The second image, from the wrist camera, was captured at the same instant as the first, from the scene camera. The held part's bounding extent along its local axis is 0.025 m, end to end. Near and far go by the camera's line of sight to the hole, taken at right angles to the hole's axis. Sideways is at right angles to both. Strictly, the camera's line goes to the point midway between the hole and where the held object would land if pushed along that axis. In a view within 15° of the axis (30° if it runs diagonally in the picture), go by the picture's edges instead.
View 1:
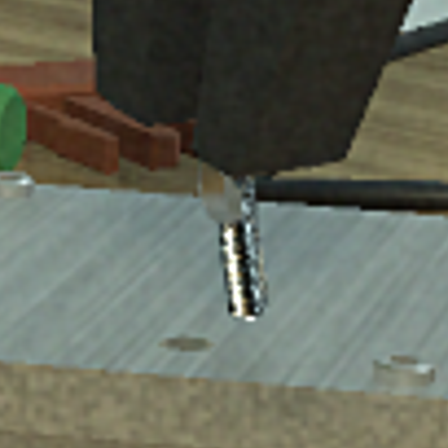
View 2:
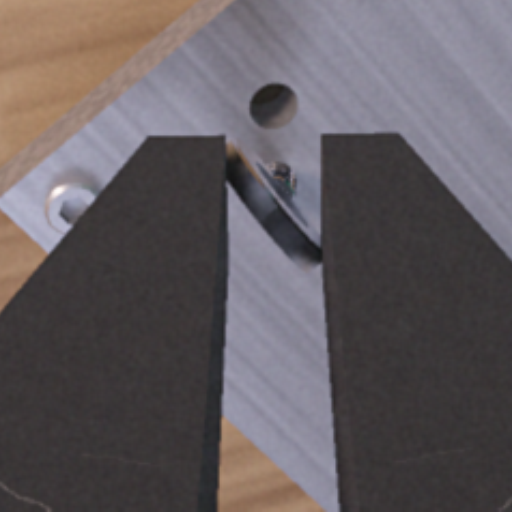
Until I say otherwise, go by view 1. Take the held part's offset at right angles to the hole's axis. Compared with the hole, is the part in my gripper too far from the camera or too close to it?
It's too far from the camera.
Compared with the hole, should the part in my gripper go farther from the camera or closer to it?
It should go closer to the camera.
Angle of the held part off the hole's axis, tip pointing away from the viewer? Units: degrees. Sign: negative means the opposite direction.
24
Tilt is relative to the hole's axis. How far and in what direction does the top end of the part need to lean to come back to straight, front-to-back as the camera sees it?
24° away from the camera
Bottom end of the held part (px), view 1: (248, 307)
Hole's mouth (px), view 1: (186, 343)
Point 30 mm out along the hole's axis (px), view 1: (201, 25)
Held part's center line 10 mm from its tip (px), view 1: (237, 222)
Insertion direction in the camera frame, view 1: [-0.05, 1.00, 0.08]
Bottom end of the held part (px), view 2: (277, 180)
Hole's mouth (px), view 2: (273, 106)
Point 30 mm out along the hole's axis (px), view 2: (349, 257)
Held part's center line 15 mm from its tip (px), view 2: (272, 198)
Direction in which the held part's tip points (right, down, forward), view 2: [0.03, 0.08, 1.00]
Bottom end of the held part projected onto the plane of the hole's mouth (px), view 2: (272, 169)
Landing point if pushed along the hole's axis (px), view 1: (247, 333)
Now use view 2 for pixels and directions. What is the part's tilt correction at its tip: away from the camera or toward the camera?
The tip needs 25° toward the camera.
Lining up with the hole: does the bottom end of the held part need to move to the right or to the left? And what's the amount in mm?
Right, 3 mm
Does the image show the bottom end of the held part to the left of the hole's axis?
Yes
